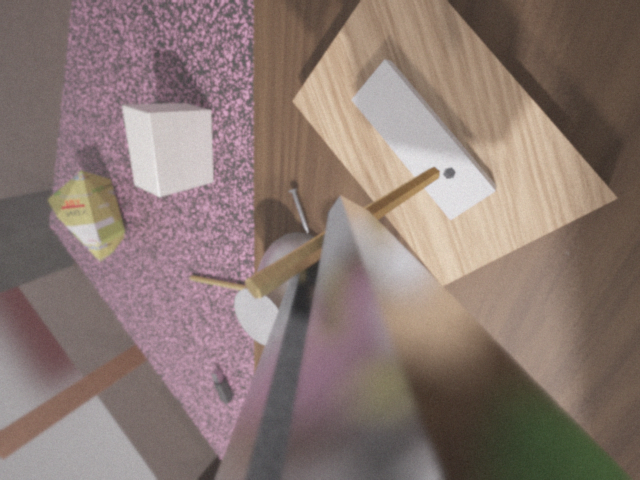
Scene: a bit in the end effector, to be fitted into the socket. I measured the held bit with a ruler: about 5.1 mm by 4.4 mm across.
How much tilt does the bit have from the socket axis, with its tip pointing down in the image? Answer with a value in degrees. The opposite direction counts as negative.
-8

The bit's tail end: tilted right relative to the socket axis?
no

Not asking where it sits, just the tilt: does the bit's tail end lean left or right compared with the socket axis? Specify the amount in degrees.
left, 12°

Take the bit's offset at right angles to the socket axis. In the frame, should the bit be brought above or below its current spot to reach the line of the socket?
Below

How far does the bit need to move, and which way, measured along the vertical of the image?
5.1 mm toward the bottom

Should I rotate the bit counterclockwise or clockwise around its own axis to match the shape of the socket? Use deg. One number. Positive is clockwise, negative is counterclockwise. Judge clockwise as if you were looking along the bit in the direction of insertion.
+14

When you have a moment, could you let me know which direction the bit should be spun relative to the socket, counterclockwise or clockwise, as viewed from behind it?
Clockwise

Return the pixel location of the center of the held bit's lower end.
(434, 173)

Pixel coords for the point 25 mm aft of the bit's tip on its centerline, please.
(393, 198)

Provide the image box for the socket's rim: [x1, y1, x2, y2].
[442, 167, 456, 179]

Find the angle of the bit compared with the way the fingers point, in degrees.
43°

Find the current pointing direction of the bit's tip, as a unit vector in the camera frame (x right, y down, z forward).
[0.68, -0.43, 0.59]

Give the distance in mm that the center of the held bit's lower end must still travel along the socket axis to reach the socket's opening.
Hard to tell when looking along the axis: probably 16 to 31 mm. A look from the side would settle it.

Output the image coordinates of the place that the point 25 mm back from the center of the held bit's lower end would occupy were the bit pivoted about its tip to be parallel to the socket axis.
(412, 190)

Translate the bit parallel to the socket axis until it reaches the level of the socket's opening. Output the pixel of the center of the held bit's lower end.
(449, 160)
